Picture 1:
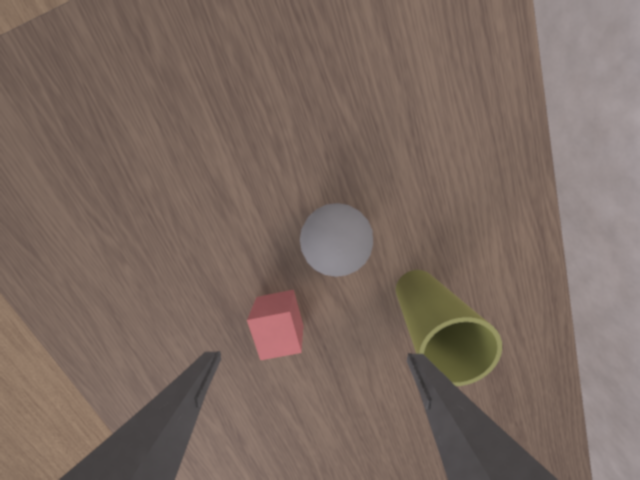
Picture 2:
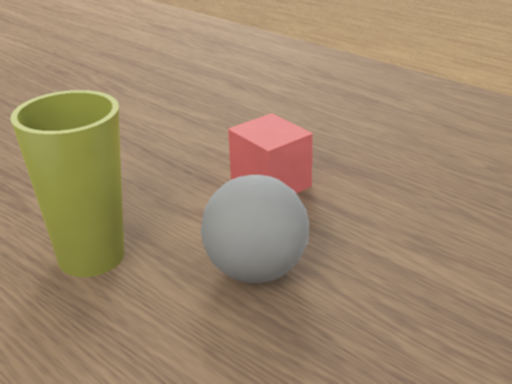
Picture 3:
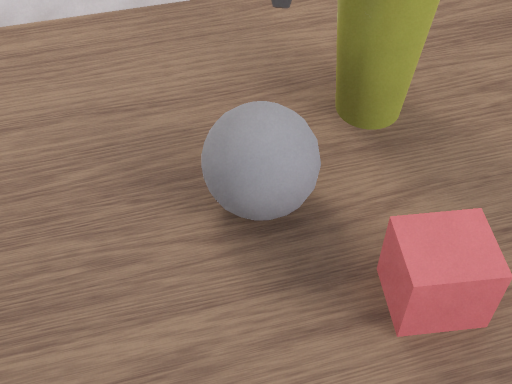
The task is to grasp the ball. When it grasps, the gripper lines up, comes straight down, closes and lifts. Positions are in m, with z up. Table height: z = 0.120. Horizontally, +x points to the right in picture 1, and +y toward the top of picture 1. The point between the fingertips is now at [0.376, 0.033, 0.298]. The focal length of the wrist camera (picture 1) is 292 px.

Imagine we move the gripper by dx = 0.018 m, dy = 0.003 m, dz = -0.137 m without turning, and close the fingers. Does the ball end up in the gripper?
Yes
